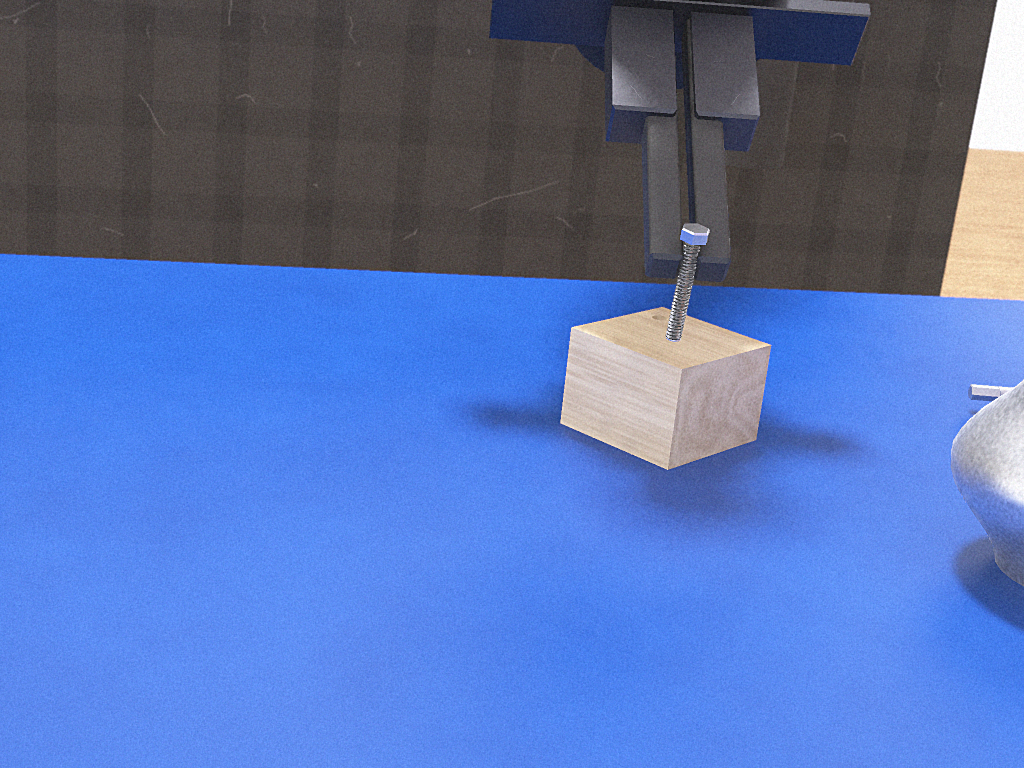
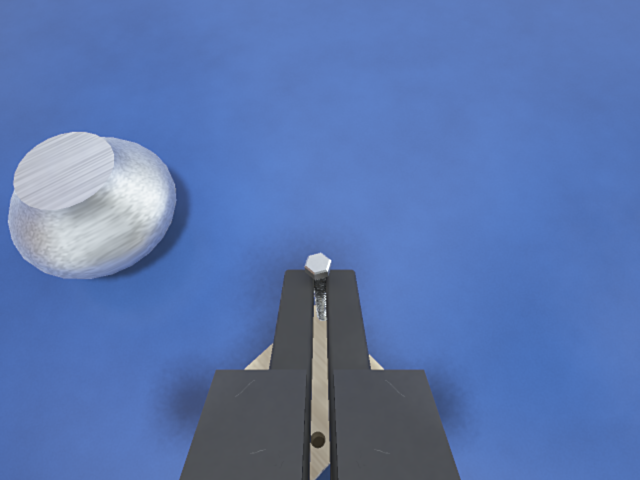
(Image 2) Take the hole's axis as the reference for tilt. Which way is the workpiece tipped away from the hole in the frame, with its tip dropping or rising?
dropping
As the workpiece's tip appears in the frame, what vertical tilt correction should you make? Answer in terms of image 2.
Tip tilted up
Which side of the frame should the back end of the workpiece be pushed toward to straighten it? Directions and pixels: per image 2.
Right
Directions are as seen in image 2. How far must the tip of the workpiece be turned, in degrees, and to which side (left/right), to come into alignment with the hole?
2 degrees, left
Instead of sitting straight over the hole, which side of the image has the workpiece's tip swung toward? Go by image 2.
Right
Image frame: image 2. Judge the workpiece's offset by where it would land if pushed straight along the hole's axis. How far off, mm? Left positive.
-2.2 mm
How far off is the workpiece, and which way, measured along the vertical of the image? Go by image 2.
43.6 mm toward the top
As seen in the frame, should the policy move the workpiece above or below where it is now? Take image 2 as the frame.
Below
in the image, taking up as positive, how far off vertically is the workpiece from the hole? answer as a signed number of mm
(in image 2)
+43.6 mm
